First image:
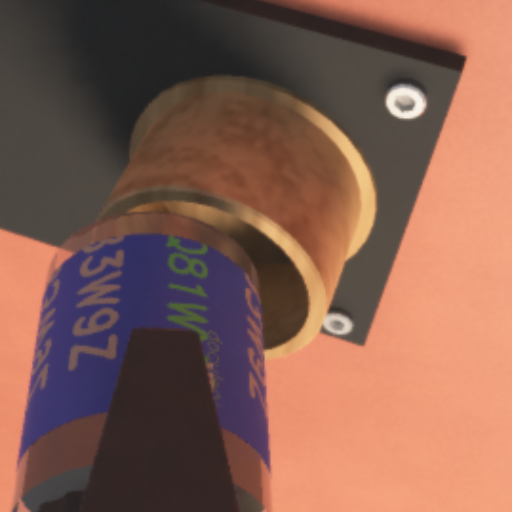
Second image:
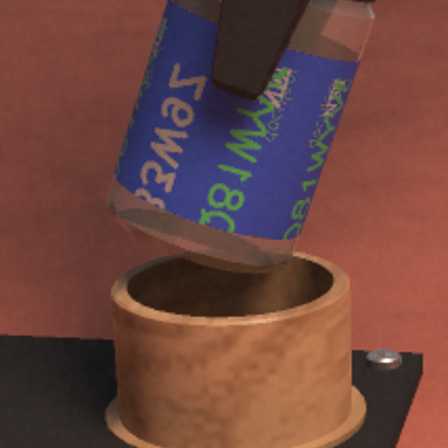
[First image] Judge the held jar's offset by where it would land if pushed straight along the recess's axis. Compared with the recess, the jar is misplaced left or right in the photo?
Left

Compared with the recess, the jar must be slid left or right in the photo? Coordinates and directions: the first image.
Right

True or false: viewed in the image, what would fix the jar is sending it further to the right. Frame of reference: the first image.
True

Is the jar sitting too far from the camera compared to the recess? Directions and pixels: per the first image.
No

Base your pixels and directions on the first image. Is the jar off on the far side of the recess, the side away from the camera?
No

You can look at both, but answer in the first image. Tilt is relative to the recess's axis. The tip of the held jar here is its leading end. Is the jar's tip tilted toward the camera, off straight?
No.

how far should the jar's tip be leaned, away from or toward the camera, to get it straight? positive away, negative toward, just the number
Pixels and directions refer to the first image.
-11°

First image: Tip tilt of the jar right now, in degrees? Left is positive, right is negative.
+17°

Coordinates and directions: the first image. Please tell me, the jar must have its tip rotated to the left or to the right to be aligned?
To the right.

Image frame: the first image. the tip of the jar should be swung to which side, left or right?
right
